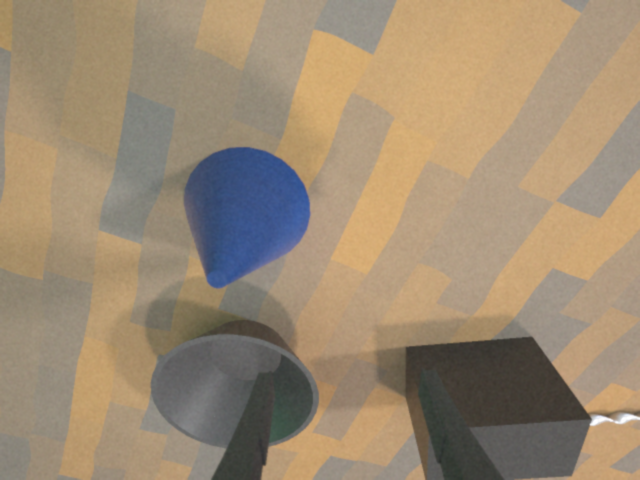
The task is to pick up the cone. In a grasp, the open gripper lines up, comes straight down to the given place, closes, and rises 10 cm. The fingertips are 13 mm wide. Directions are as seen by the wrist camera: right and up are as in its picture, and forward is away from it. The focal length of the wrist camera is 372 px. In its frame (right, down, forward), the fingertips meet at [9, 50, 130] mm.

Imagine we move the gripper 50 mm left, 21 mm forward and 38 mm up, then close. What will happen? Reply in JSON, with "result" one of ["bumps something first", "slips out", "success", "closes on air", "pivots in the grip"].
{"result": "success"}

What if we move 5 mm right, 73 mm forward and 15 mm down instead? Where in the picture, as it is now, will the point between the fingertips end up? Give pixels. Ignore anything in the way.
[346, 358]

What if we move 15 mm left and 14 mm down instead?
[304, 421]

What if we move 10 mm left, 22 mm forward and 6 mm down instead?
[317, 375]

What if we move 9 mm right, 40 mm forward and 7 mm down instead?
[358, 364]

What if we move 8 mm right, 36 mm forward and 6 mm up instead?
[358, 337]

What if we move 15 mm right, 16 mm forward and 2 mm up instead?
[380, 361]

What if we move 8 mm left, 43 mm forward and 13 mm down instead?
[323, 374]
